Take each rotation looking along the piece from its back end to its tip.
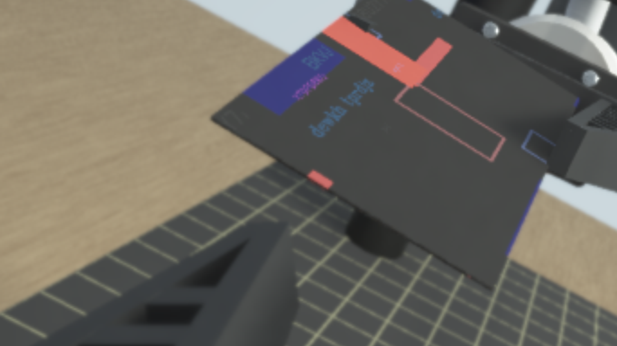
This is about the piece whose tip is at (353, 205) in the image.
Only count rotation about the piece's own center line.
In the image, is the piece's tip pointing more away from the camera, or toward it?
Toward
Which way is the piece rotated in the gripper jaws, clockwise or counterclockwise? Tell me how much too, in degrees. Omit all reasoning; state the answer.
9.0° counterclockwise
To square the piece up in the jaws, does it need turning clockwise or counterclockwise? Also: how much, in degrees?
9.0° clockwise
